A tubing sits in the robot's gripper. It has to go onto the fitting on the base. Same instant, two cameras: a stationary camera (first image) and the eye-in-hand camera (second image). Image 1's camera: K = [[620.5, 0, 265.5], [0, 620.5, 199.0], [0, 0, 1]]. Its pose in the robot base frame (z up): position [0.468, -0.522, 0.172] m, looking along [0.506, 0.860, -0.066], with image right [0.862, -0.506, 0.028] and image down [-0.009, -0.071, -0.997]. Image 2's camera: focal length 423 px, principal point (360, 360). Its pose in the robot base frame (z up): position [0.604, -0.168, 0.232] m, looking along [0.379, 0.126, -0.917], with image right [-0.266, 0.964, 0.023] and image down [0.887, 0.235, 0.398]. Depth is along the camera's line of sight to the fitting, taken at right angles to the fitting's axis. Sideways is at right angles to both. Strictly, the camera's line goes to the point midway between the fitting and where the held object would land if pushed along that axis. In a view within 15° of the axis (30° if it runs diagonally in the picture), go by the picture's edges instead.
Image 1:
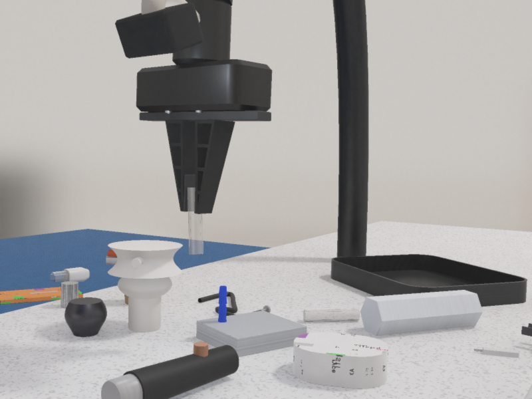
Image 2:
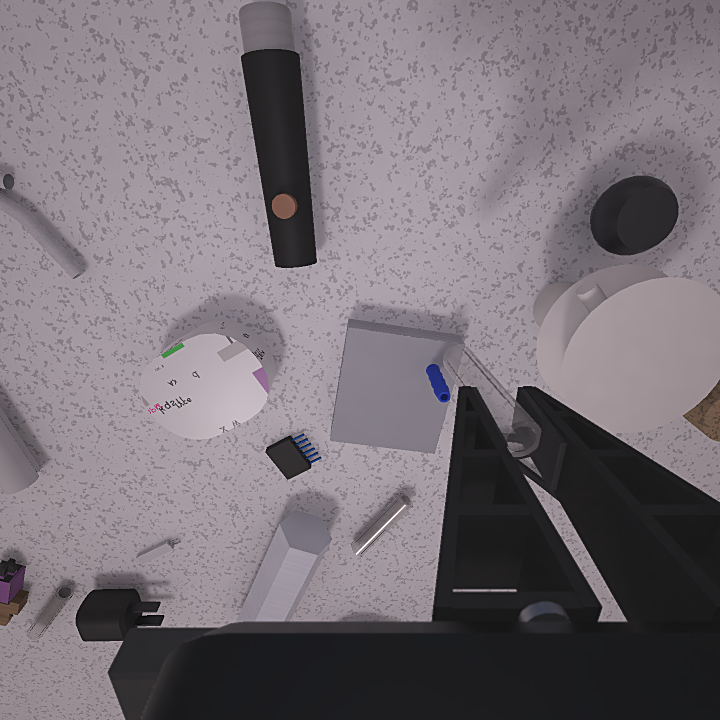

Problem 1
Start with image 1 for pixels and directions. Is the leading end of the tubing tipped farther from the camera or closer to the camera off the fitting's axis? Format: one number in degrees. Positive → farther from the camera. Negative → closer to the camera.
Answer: -4
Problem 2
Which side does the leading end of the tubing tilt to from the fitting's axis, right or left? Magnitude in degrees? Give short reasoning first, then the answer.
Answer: Leading end at (196, 253)
30 mm back along its center line: (195, 211)
If it were straight, that would be at (197, 211)
The difference has a component of 2.1 px left
At about 1.42 px/mm, that's 2.1 / 1.42 = 1.5 mm
Its back end leans asin(1.5 / 30) = 3° that way, so its leading end points right
Answer: 3° right
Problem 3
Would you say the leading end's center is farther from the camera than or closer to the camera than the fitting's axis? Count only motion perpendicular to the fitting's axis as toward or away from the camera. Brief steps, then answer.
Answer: Image 1: leading end at (196, 253), fitting at (223, 286)
Image 2: leading end at (457, 358), fitting at (444, 397)
Let g be the gap along the axis, d the offset away from image 1's camera, and s the offset to the right in image 1
s ≈ -20.1 mm
In image 1 it looks 22.6 mm out along the axis: 0.98 g + 0.2 d = 22.6
In image 2 it looks -10.3 mm out along the axis: 0.51 g + 0.78 d + 0.36 s = -10.3
Solving: g = 27.5 mm, d = -21.9 mm
Answer: Closer
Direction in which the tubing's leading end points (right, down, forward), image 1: [0.03, 1.00, 0.01]
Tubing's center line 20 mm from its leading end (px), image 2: (478, 385)
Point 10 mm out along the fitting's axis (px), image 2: (449, 409)
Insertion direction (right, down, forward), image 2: [-0.02, -0.40, 0.92]
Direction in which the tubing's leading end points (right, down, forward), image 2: [-0.10, -0.40, 0.91]
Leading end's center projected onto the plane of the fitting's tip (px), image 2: (440, 330)
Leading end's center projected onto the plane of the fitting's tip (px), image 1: (195, 292)
